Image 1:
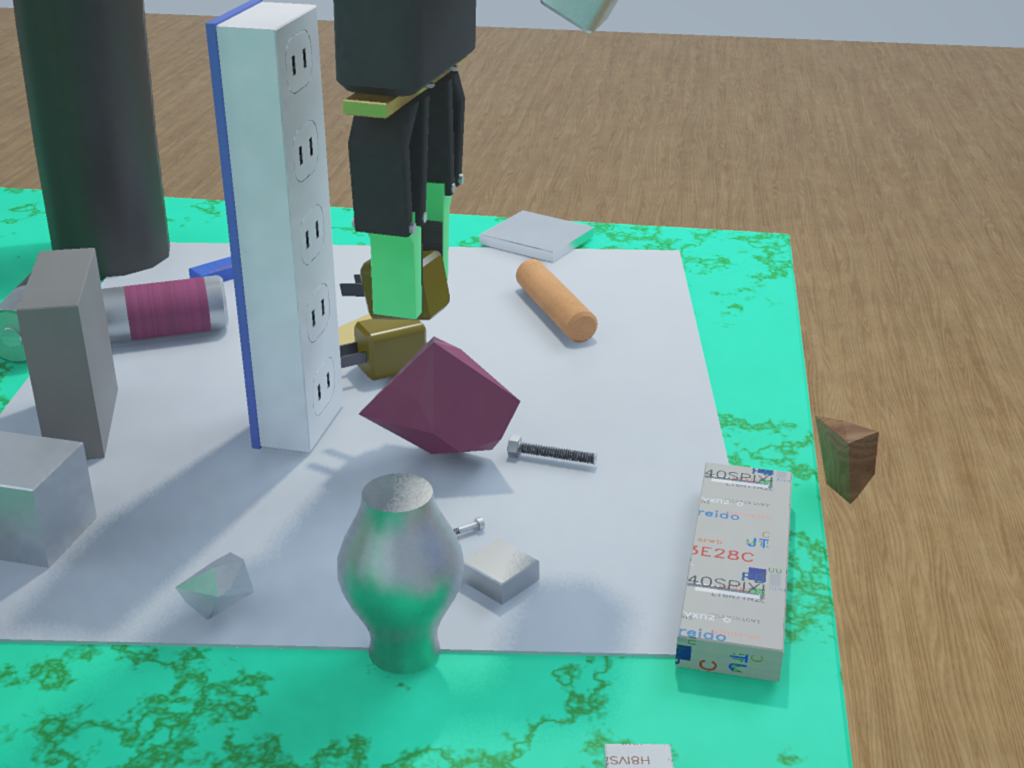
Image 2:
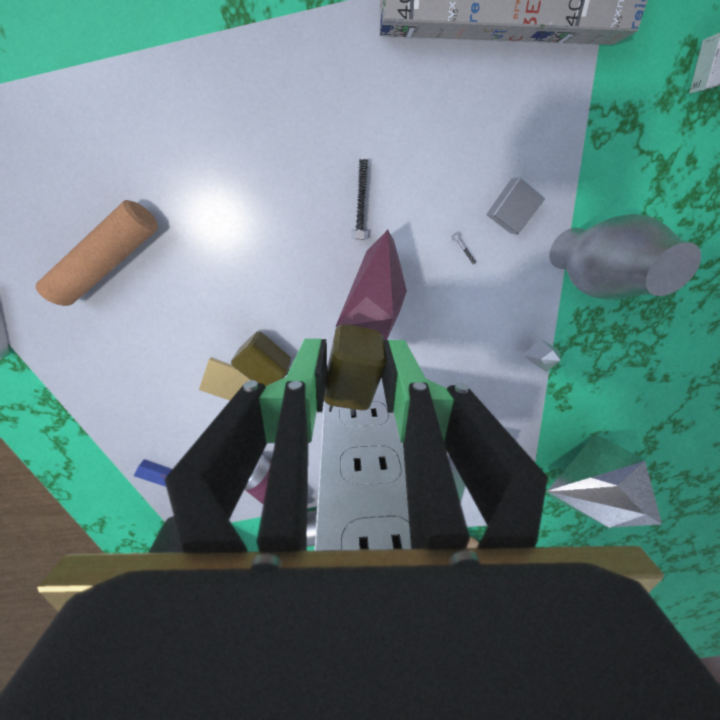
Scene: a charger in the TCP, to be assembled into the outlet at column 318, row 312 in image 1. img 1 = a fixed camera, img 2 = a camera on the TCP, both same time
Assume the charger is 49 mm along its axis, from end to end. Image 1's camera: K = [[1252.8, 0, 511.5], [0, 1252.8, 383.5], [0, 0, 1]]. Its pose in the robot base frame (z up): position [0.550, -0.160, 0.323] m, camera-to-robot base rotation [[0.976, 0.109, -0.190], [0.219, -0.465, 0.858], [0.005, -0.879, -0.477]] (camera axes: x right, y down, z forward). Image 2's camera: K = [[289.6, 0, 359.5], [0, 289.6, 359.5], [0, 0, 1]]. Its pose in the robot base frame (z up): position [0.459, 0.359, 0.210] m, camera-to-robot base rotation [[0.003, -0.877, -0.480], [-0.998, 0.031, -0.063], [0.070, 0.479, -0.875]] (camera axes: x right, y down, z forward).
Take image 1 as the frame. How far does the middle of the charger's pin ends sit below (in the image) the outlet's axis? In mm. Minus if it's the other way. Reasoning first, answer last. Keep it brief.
Leading end at (347, 285), outlet at (318, 312)
Gap along the axis ≈ 10.6 mm
Pushed straight in, it lands at (326, 283)
Its miss has a component of 30.4 px toward the top of the picture
Scale that way ≈ 2.1 px/mm
Offset = 30.4 / 2.1 = 14.5 mm
=> -14.5
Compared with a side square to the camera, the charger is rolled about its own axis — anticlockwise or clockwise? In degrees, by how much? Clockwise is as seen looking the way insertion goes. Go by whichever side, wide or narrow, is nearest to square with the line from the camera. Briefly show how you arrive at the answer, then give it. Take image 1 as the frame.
Across its leading end, its midline runs from (346, 278) to (349, 291)
Square to the camera, that would run from (347, 278) to (347, 291)
So it's rolled about 21° anticlockwise
=> anticlockwise, 21°
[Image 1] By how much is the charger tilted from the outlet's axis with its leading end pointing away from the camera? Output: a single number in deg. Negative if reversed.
16
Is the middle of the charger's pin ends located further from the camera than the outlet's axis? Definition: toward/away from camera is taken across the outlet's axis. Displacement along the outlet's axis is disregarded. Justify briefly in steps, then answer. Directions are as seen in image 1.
Image 1: leading end at (347, 285), outlet at (318, 312)
Image 2: leading end at (341, 409), outlet at (363, 412)
Let g be the gap along the axis, d the offset away from image 1's camera, and s the offset downward in image 1
s ≈ -14.5 mm
In image 1 it looks 12.7 mm out along the axis: 0.94 g + 0.34 d = 12.7
In image 2 it looks -12.8 mm across the axis (right is positive): -0.93 d + 0.36 s = -12.8
Solving: g = 10.6 mm, d = 8.2 mm
=> yes
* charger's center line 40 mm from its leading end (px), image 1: (419, 285)
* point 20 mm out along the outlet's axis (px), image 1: (358, 316)
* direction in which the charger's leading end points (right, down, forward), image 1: [-0.89, -0.04, 0.45]
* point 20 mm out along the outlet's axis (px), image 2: (364, 385)
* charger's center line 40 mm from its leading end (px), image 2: (357, 355)
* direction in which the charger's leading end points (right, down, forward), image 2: [-0.23, 0.76, 0.61]
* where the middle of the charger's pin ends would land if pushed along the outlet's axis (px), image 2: (341, 424)
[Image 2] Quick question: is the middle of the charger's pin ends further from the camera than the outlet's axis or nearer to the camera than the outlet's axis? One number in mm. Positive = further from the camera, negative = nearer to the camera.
-10.0
